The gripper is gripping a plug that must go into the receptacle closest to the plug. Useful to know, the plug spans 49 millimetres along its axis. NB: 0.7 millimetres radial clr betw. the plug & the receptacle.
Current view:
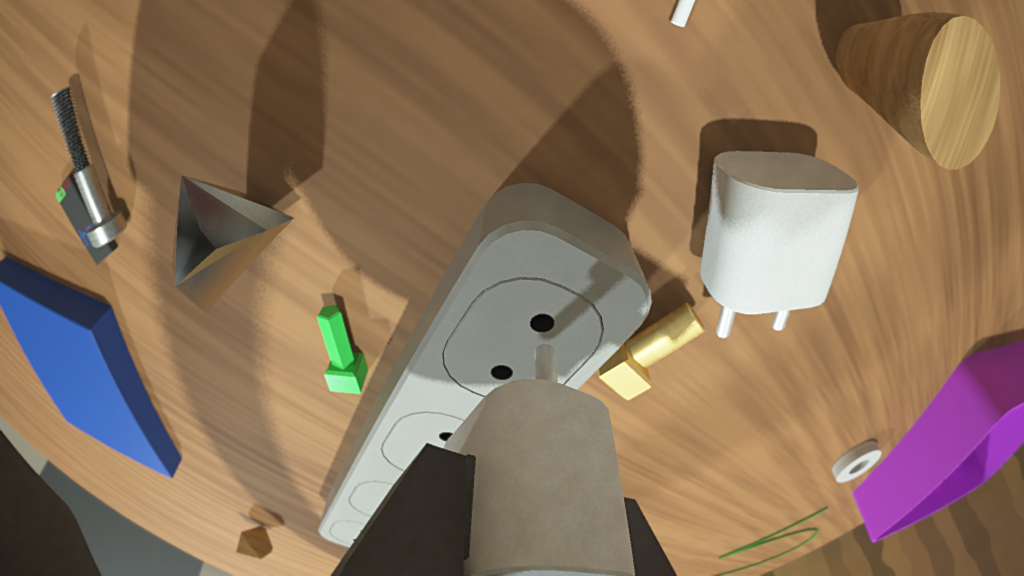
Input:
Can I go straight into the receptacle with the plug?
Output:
Yes. It's lined up and straight, so slide it straight in.
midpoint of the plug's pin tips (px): (521, 376)
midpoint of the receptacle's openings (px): (520, 349)
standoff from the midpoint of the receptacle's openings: 8.9 mm
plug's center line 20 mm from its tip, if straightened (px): (522, 451)
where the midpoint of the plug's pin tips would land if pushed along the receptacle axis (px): (521, 348)
